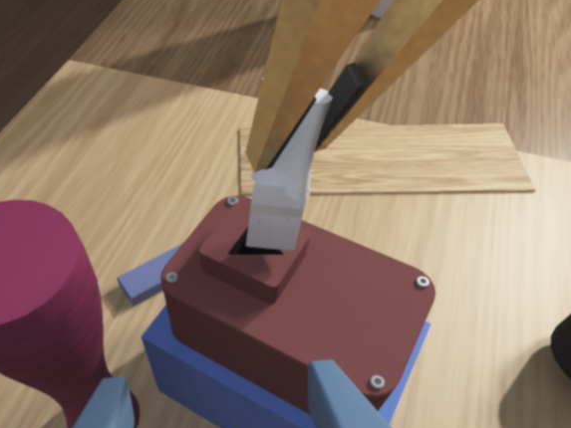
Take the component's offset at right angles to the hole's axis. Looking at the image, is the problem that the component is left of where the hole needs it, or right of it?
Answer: It's right of it.
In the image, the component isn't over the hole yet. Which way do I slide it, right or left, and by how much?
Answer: Left, 4.7 mm
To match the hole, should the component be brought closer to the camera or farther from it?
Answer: Farther
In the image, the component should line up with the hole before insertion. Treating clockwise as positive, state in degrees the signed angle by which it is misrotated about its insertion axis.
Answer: +4°
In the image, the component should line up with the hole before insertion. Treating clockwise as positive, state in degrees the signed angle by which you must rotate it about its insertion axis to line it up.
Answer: -4°
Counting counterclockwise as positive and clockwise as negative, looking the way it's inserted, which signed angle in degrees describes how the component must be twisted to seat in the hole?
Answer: 4°
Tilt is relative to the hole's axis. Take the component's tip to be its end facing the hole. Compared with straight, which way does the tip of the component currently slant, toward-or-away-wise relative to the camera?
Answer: Toward the camera
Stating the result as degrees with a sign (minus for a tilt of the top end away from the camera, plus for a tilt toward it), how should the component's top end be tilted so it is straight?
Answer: +6°
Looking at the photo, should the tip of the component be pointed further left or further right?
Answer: It should be pointed further right.
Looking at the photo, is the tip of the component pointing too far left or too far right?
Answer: It's pointing too far left.
